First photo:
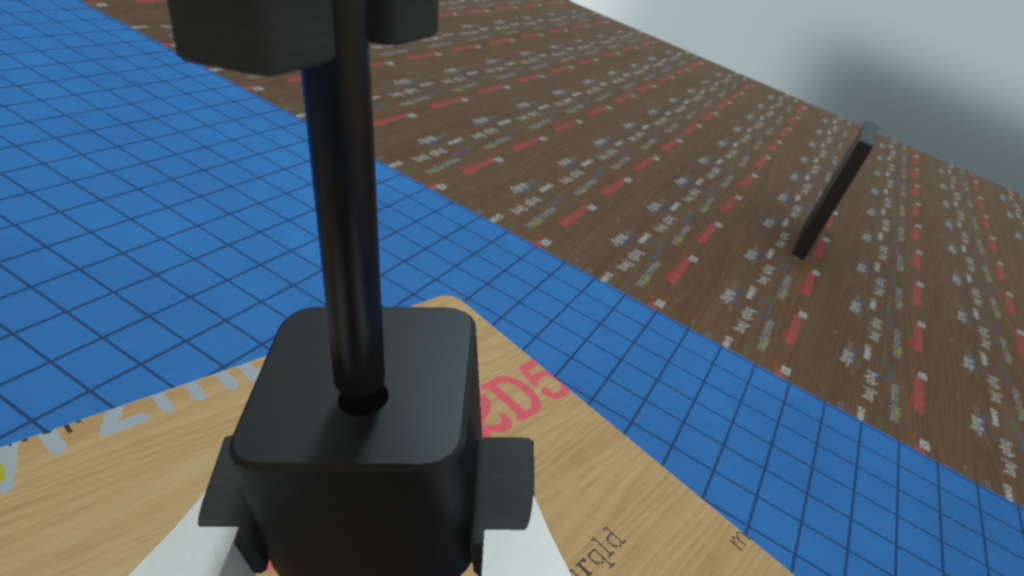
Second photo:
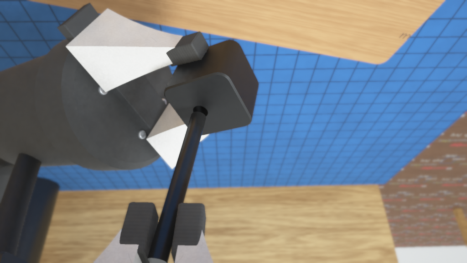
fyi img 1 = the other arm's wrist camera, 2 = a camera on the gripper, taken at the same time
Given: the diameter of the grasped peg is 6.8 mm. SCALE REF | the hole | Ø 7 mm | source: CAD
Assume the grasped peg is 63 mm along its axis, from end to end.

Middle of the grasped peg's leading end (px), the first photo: [359, 378]
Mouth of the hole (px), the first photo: [363, 397]
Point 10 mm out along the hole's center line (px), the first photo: [352, 343]
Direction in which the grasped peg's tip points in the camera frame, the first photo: [-0.07, 0.79, 0.61]
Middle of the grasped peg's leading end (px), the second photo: [198, 116]
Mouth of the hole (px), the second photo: [200, 111]
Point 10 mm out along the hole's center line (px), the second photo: [194, 127]
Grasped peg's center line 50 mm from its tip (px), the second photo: [168, 223]
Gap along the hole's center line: 3.6 mm
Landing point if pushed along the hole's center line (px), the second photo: [200, 111]
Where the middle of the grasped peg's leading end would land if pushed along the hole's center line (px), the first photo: [363, 397]

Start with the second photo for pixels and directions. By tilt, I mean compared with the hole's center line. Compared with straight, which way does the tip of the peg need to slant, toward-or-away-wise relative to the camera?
Away from the camera

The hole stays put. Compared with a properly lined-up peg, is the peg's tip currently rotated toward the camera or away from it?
The tip is rotated 4° toward the camera.

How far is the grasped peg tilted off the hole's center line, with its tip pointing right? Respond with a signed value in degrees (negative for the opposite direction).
-3

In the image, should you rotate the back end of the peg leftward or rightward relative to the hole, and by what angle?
Leftward, 3°
